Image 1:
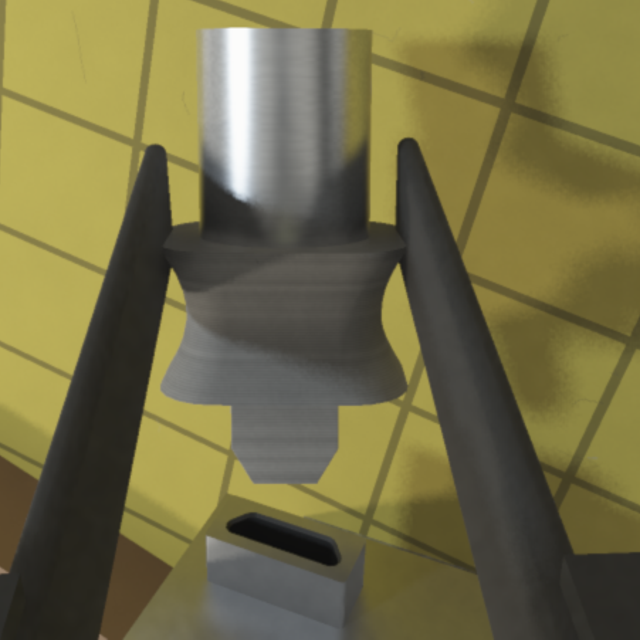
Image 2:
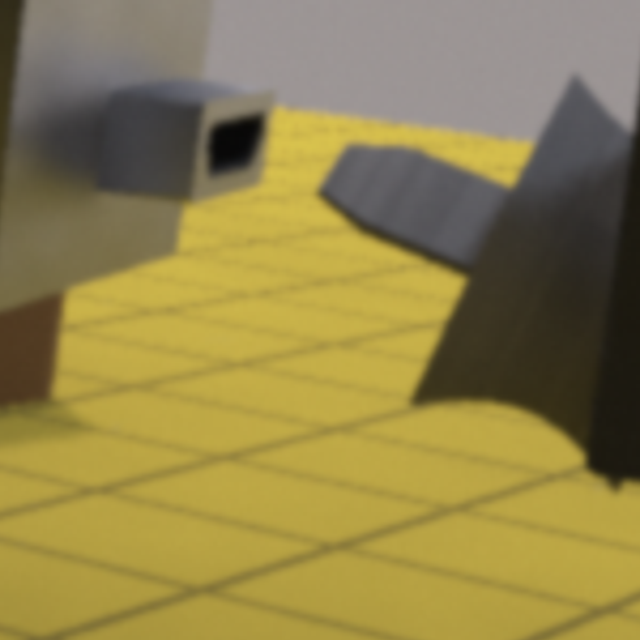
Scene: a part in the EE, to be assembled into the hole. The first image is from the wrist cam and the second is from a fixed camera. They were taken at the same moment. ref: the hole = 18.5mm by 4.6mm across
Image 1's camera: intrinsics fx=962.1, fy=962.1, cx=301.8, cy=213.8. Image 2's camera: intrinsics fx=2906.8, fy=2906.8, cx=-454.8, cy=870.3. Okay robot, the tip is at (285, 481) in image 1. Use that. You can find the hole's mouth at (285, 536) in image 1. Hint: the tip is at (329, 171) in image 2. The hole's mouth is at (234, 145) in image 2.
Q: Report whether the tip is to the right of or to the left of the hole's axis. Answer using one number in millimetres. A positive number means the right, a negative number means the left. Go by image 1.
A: -0.2
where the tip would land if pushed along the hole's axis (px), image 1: (284, 528)
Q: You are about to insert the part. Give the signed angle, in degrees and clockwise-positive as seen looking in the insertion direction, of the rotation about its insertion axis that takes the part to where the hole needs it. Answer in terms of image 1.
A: +22°
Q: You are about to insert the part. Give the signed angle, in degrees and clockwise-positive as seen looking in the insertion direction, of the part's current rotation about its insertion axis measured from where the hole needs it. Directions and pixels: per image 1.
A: -22°
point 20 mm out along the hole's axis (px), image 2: (431, 170)
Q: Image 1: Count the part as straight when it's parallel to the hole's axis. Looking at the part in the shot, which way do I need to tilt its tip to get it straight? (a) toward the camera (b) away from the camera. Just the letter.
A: b
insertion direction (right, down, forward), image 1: [-0.02, 0.89, 0.45]
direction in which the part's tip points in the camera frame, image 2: [-0.87, -0.44, 0.22]
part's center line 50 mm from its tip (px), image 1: (284, 160)
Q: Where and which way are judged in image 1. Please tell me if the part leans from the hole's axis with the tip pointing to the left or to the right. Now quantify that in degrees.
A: right, 1°
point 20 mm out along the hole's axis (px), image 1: (287, 437)
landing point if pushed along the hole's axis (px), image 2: (235, 159)
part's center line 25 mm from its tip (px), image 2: (565, 268)
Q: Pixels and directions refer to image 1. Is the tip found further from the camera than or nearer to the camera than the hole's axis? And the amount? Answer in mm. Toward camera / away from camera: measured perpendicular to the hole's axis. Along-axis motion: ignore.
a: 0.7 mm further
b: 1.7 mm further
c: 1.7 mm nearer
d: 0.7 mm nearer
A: b
